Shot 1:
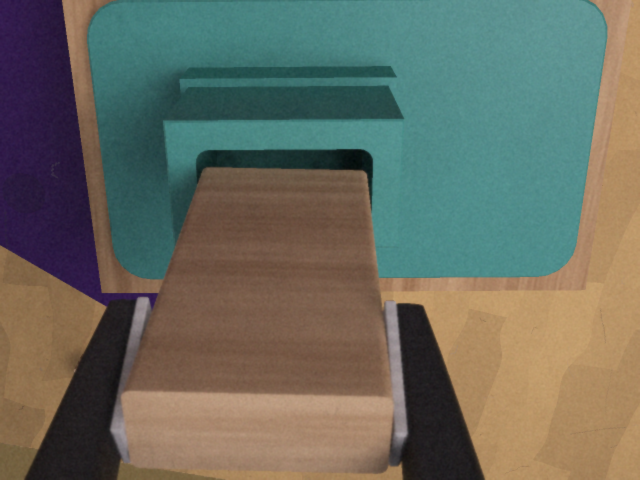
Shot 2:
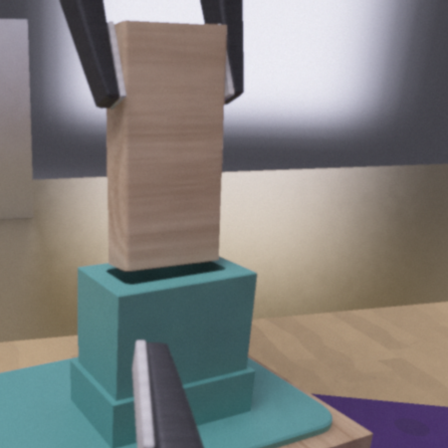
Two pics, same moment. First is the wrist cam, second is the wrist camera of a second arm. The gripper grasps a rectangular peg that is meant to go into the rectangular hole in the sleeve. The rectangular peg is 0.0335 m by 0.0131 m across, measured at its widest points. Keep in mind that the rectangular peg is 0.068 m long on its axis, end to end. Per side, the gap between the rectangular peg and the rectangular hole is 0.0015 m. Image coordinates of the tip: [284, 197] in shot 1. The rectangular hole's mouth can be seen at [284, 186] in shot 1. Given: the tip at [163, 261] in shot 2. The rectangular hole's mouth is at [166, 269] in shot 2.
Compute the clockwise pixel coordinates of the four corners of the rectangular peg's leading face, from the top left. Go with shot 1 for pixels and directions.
[201, 167], [367, 170], [364, 227], [205, 224]

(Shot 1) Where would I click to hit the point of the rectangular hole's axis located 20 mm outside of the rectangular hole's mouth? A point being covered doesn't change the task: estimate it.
[281, 222]

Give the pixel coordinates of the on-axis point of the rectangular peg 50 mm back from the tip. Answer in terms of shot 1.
[268, 345]

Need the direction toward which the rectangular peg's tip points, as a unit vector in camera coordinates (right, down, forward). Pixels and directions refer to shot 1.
[0.02, -0.50, 0.87]

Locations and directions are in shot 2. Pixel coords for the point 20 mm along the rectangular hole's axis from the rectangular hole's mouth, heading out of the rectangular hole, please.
[169, 206]

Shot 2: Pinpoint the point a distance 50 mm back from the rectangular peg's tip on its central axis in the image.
[165, 94]

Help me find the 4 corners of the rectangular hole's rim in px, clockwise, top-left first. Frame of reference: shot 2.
[103, 269], [199, 255], [229, 269], [127, 285]

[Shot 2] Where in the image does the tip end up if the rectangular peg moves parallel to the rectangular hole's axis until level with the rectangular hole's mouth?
[163, 268]

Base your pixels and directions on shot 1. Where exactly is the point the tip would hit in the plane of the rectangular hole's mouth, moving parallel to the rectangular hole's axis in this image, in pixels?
[284, 194]

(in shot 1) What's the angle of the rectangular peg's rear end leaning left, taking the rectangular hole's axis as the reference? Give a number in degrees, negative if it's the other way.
0.3

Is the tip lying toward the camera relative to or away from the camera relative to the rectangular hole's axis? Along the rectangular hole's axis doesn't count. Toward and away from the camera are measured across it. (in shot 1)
Away

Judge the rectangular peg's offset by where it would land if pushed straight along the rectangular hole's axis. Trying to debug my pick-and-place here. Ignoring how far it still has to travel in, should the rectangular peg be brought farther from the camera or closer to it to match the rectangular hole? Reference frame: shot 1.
Closer

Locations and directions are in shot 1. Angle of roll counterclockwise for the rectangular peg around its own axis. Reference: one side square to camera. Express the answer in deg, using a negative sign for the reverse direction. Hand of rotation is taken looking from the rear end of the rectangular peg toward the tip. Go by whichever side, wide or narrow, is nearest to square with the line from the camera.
6.0

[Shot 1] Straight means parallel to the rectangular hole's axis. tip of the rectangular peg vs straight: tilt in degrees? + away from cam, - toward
-6.1°

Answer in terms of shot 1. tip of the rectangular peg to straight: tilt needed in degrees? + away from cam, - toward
+6.1°

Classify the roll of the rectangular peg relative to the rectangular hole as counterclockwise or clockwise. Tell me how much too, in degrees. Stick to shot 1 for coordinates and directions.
Clockwise, 1.3 degrees

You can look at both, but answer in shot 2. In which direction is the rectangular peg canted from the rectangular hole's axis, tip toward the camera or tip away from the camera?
Toward

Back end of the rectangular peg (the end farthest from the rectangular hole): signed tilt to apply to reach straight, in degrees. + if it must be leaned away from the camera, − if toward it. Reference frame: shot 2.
-5.6°
